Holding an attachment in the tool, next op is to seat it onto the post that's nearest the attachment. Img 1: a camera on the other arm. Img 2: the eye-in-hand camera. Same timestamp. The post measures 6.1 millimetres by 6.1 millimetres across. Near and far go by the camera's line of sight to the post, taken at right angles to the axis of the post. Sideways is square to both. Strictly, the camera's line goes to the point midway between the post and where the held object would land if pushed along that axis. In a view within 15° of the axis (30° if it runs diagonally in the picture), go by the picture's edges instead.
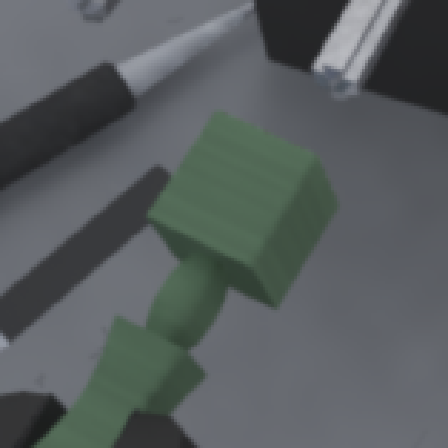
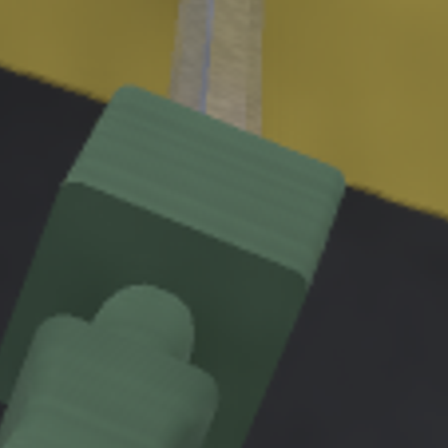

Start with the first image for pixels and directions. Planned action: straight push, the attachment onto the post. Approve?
Not yet. Tilt the attachment's back end 2.4° right and 10.7° closer to the camera, pivoting on its leading end. Shift the attachment 1 mm right and 1 mm farther from the camera. Then slide it straight on.
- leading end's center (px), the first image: x=279, y=158
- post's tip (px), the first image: x=330, y=89
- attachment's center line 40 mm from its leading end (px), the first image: x=99, y=445
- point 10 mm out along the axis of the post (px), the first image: x=296, y=150
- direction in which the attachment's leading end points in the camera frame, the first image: [0.47, -0.82, 0.33]
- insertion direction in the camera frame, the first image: [0.38, -0.78, 0.49]
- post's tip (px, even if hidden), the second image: x=207, y=191
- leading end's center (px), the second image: x=193, y=229
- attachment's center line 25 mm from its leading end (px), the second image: x=110, y=411
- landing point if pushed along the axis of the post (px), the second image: x=198, y=172
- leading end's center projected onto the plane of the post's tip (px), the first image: x=322, y=82

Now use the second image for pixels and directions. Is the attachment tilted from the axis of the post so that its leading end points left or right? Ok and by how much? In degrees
right, 8.5°

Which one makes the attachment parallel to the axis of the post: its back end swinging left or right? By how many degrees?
right, 8.5°

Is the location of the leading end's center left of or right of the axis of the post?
left

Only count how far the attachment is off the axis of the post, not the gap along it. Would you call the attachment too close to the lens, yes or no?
Yes

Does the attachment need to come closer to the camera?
No.
